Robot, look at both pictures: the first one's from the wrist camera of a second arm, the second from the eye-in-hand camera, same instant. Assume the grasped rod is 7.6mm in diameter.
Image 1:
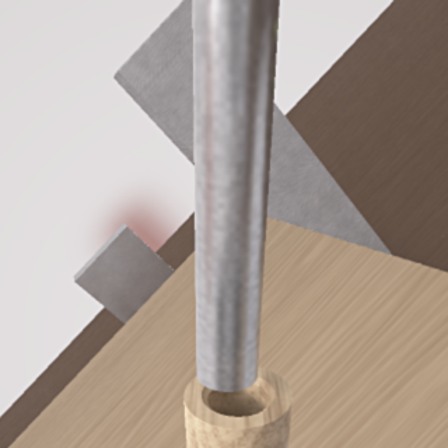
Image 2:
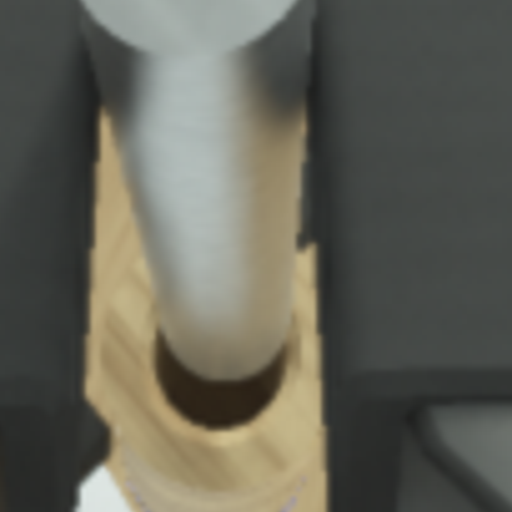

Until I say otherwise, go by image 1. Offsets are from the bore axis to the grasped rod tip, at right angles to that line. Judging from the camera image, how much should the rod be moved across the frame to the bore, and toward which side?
1.4 mm toward the right
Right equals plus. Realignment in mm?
1.4 mm
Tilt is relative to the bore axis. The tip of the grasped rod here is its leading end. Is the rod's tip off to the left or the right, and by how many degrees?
The left, 2°
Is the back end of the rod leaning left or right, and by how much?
Right, 2°
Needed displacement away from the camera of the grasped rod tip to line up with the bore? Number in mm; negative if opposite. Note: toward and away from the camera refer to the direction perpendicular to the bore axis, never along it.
1.0
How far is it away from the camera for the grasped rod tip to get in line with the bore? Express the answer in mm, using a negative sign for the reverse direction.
1.0
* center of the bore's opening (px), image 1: x=238, y=394
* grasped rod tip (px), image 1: x=227, y=373
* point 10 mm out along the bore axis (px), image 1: x=238, y=326
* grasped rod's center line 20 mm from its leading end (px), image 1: x=231, y=215
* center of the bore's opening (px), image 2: x=220, y=350
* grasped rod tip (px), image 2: x=226, y=305
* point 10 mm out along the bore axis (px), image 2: x=221, y=318
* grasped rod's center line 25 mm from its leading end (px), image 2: x=217, y=212
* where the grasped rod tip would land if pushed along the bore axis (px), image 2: x=225, y=317
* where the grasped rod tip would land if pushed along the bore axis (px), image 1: x=227, y=398
